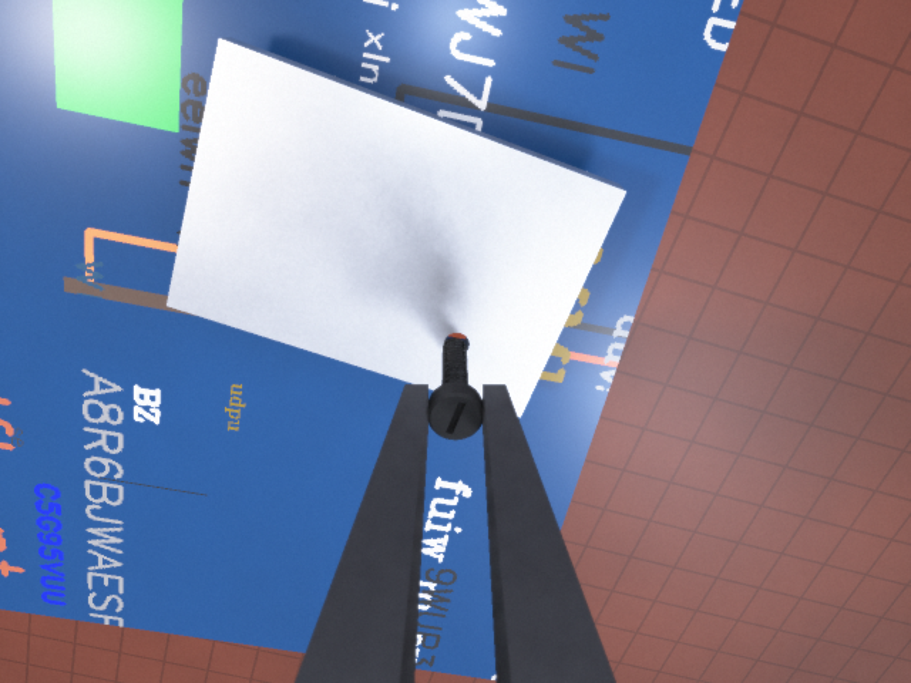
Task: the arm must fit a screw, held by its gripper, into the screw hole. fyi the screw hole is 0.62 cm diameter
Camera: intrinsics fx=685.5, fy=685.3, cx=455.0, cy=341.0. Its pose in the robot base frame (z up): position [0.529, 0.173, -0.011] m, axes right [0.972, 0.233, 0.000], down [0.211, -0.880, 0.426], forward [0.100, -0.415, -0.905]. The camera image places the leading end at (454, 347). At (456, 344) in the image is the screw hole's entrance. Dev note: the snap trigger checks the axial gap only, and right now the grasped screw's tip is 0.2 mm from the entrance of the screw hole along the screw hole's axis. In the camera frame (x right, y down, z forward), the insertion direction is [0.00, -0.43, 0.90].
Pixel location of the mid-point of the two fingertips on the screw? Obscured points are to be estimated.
(455, 398)
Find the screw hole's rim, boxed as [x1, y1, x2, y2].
[443, 332, 469, 355]
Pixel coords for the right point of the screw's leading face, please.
(466, 347)
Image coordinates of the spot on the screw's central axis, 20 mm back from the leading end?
(455, 389)
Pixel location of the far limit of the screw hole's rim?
(456, 355)
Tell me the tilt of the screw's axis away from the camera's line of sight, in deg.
27
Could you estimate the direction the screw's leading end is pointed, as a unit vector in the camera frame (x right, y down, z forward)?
[-0.01, -0.44, 0.90]
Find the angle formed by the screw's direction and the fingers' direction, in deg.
1
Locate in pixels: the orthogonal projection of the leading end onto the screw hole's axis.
(456, 344)
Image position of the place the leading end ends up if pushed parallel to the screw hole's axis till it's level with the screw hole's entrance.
(454, 347)
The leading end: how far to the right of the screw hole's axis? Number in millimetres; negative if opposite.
-0.5
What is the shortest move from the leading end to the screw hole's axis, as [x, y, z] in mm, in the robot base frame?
[0.3, 1.0, 0.0]
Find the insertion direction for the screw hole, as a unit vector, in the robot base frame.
[0.00, 0.00, -1.00]
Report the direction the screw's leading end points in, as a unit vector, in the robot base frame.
[-0.01, 0.01, -1.00]
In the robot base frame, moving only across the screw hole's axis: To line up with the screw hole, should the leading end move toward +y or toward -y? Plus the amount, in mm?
1.0 mm +y
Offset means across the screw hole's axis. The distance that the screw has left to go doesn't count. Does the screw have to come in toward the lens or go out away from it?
in
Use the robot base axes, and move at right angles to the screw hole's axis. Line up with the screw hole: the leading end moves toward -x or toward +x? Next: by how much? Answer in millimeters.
0.3 mm +x
